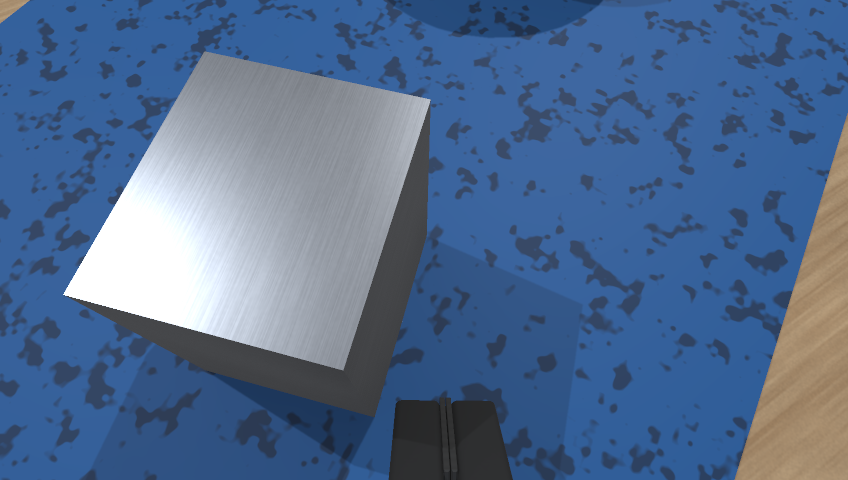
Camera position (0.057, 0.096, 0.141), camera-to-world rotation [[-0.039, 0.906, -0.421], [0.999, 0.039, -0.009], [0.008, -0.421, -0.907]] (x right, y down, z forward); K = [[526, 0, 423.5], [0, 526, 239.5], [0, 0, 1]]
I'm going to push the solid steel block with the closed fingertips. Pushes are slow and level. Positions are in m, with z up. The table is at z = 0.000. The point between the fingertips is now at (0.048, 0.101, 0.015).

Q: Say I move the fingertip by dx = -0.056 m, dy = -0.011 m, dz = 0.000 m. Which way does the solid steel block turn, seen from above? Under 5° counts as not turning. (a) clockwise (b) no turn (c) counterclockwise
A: c

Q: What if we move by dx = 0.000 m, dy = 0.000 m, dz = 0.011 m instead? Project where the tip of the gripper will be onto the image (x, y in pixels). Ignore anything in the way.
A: (446, 435)
